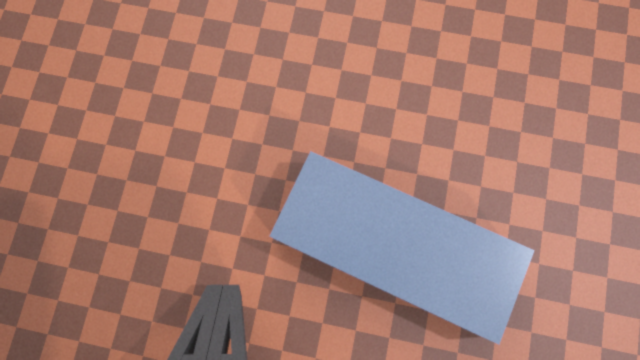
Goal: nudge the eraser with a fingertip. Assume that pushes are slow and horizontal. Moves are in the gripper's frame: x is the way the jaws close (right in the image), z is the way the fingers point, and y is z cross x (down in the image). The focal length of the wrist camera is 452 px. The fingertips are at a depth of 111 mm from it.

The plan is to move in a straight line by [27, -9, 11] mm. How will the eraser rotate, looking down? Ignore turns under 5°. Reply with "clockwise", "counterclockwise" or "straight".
clockwise
